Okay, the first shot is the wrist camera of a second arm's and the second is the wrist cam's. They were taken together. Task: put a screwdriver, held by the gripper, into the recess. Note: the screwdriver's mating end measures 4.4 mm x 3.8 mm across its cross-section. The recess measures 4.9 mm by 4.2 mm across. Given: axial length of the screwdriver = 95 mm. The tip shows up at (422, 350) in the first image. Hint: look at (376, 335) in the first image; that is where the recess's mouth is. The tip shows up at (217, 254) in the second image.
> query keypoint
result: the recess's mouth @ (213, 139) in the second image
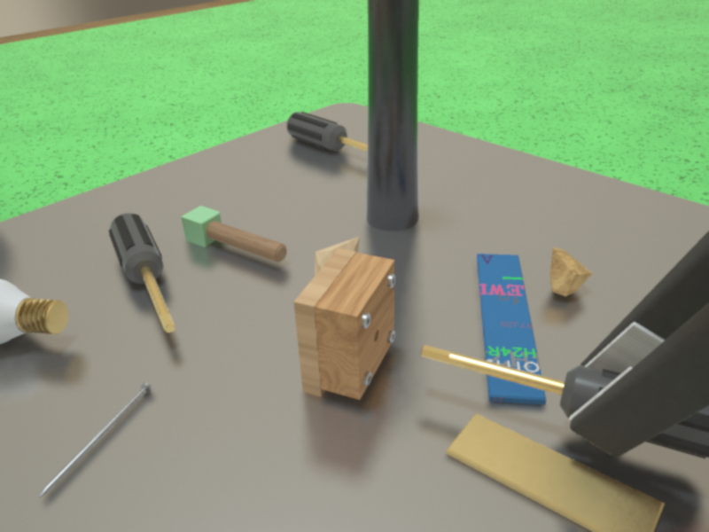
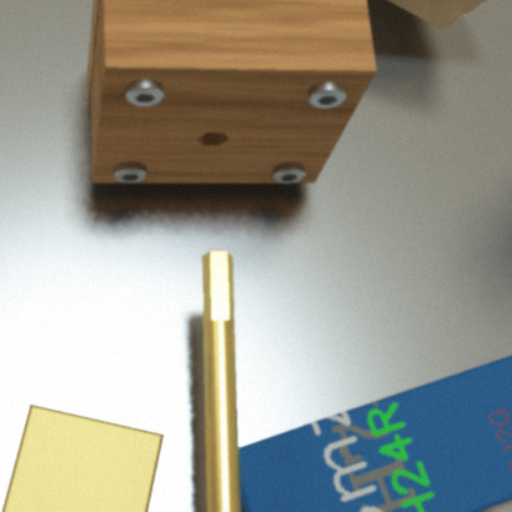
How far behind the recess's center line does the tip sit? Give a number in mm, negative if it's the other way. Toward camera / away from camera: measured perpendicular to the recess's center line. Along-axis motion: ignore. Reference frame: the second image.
1.4
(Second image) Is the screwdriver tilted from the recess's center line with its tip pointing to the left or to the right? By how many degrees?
right, 2.2°
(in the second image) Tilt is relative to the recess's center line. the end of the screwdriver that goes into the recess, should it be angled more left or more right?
left
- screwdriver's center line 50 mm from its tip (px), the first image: (571, 390)
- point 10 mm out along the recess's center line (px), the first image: (403, 342)
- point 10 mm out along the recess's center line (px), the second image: (217, 202)
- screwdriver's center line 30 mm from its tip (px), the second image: (223, 474)
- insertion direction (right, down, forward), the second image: [-0.06, -0.90, 0.43]
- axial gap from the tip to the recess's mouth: 17.3 mm
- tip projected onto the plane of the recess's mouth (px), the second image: (209, 143)
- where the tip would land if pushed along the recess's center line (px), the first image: (376, 339)
